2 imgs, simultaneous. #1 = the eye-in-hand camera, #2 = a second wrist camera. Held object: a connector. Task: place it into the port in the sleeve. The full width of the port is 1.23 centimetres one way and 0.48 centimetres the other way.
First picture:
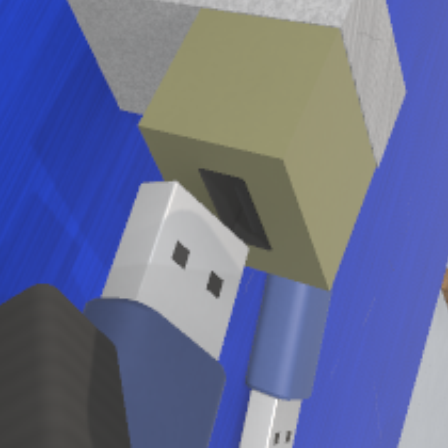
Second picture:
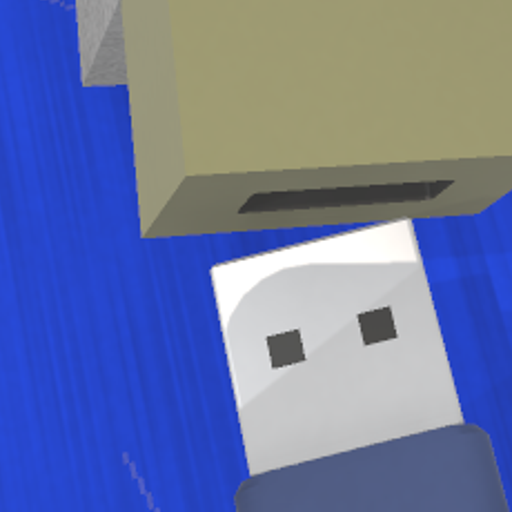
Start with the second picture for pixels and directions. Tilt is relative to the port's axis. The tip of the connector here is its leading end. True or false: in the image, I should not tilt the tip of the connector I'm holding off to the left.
True

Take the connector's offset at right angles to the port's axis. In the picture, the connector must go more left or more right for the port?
More right

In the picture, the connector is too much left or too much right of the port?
Too much left

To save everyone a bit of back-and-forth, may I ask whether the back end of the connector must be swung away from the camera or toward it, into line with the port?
Away

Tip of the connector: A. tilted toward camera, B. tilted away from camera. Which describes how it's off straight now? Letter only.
B

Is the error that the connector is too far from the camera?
Yes

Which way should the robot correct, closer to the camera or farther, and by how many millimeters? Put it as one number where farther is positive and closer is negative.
-2 mm

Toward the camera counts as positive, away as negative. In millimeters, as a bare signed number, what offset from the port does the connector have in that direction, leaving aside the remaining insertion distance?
-2
